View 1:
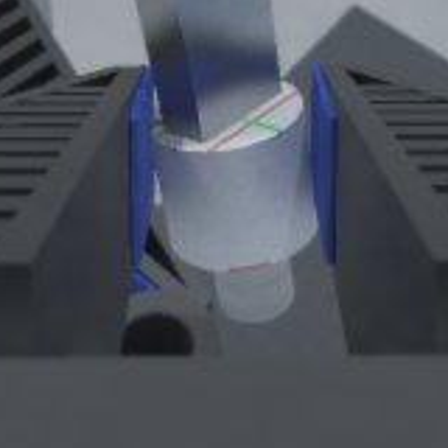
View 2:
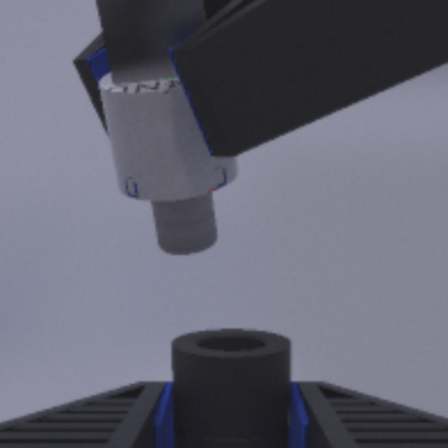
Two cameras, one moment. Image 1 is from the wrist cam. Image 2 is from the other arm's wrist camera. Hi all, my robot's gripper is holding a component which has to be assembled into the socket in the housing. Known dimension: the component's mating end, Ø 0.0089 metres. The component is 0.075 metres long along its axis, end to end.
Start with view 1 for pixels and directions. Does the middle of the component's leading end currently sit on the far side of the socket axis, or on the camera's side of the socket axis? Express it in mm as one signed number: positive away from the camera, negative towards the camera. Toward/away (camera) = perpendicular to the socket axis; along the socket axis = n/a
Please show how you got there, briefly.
View 1: tip at [257, 298], socket at [155, 343]
View 2: tip at [188, 242], socket at [231, 342]
Let g be the gap along the axis, d the offset away from view 1's camera, and s the offset to the right in view 1
s ≈ 12.6 mm
In view 1 it looks 3.8 mm out along the axis: 0.57 g + 0.82 d - 0.06 s = 3.8
In view 2 it looks 14.6 mm out along the axis: 0.97 g - 0.16 d + 0.17 s = 14.6
Solving: g = 12.3 mm, d = -3.0 mm
=> -3.0
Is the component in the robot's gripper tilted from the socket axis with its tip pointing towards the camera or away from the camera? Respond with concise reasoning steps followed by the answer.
If it were straight, the component would be seen about 37° from end-on
It's seen about 54° from end-on
Its tail end leans 54 - 37 = 17° away from the camera, so its tip points towards the camera
=> Towards
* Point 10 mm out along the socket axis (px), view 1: [151, 294]
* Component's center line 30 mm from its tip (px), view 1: [217, 70]
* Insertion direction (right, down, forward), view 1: [0.00, 0.80, 0.60]
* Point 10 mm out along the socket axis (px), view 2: [231, 270]
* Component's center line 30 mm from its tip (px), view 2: [156, 35]
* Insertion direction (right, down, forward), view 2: [0.00, 0.98, 0.21]
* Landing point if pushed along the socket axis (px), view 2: [189, 324]
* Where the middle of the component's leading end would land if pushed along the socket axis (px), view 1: [256, 361]
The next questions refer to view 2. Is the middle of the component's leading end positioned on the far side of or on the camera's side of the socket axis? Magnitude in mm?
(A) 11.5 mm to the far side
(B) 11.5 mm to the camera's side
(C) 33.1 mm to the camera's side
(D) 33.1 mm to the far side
A
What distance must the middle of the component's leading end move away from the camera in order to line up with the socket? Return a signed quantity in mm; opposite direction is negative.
-11.5
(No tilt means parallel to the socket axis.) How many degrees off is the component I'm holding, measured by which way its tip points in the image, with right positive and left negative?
7°
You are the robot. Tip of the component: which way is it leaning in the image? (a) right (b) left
a
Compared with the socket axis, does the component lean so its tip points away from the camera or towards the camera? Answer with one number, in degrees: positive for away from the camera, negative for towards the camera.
17
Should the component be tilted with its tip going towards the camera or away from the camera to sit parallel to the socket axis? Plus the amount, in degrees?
Towards, 17°
